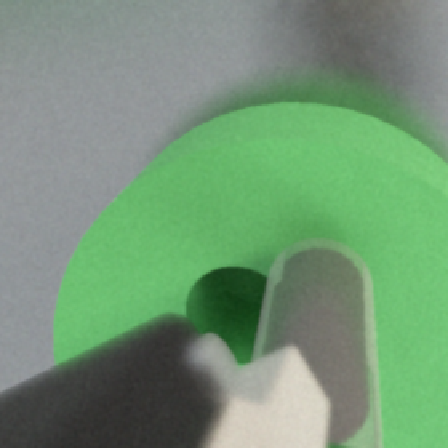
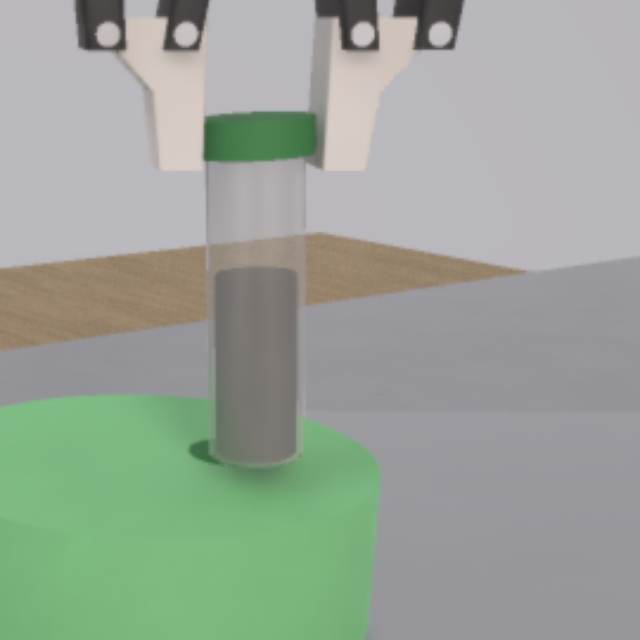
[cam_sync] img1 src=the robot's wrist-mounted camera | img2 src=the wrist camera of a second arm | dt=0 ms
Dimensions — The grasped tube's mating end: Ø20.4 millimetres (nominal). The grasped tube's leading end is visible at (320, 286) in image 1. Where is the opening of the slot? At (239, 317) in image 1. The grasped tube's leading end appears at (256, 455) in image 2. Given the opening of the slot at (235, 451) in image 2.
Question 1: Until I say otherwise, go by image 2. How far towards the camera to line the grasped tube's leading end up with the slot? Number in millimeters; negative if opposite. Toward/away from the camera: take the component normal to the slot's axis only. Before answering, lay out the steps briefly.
Image 2: leading end at (256, 455), slot at (235, 451)
Image 1: leading end at (320, 286), slot at (239, 317)
Let g be the gap along the axis, d the offset away from image 2's camera, and s the offset to the right in image 2
s ≈ 4.7 mm
In image 2 it looks -0.7 mm out along the axis: 0.95 g + 0.3 d = -0.7
In image 1 it looks 12.7 mm across the axis (right is positive): -0.8 d - 0.6 s = 12.7
Solving: g = 5.4 mm, d = -19.4 mm
So: -19.4
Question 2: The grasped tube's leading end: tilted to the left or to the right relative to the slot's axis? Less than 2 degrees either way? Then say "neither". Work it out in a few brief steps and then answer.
Leading end at (256, 455)
50 mm back along its center line: (255, 230)
If it were straight, that would be at (269, 229)
The difference has a component of 13.8 px to the left
At about 4.84 px/mm, that's 13.8 / 4.84 = 2.9 mm
Its tail end leans asin(2.9 / 50) = 3° that way, so its leading end points to the right
So: Right
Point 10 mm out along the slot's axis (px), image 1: (232, 339)
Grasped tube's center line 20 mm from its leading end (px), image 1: (317, 337)
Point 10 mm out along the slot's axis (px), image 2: (237, 411)
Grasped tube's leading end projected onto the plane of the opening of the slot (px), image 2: (255, 479)
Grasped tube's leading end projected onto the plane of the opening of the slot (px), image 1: (322, 276)
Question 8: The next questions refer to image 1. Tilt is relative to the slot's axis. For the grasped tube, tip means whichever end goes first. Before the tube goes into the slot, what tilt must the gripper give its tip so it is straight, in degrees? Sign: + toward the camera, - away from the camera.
-3°
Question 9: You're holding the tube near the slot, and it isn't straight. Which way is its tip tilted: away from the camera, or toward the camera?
toward
